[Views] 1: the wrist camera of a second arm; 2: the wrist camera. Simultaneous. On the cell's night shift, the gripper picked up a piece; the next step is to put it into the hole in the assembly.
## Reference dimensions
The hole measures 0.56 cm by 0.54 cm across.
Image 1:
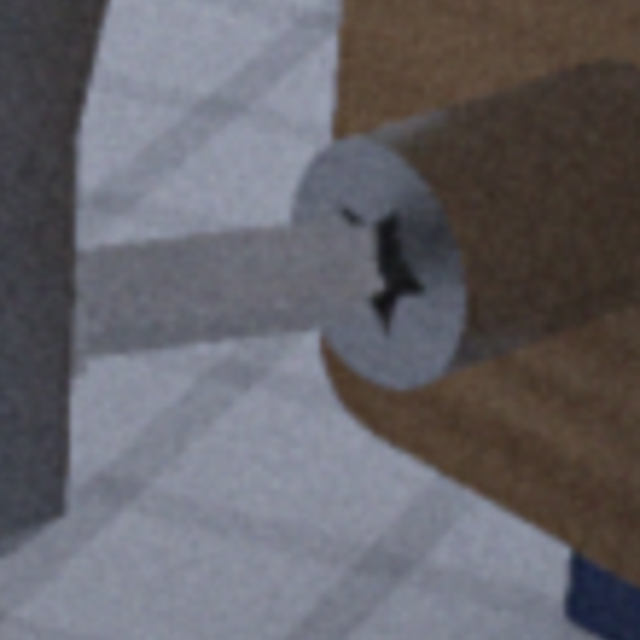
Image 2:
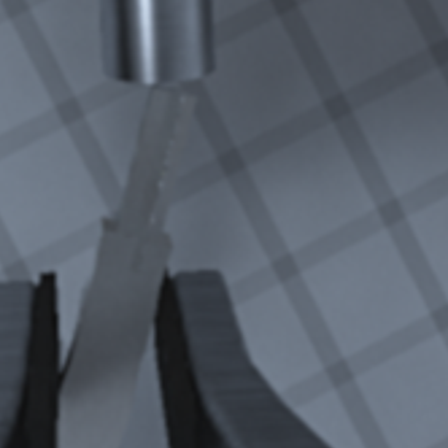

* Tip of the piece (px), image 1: (363,266)
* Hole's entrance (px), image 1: (376,264)
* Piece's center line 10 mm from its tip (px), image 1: (137,293)
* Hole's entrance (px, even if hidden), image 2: (159,69)
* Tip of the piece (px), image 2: (172,90)
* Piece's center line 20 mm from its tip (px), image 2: (119,300)
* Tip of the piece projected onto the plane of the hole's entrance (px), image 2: (171,70)
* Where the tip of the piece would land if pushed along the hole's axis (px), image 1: (395,254)
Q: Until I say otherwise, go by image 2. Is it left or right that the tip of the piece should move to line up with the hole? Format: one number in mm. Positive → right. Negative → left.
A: -1.2
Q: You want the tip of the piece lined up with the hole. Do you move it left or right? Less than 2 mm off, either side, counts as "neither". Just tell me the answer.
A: neither
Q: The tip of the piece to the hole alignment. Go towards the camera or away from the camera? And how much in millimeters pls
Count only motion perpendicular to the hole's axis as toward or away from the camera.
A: 0.8 mm away
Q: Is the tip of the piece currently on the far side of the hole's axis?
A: No
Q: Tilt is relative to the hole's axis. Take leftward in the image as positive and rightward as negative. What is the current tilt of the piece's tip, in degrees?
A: -17.3°
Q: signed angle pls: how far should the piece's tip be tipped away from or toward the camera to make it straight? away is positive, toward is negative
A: -2.8°
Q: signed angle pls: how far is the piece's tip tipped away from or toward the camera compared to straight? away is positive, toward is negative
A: +2.8°
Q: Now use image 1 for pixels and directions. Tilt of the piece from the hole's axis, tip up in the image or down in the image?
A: Down
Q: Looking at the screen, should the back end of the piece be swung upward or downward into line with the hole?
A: downward
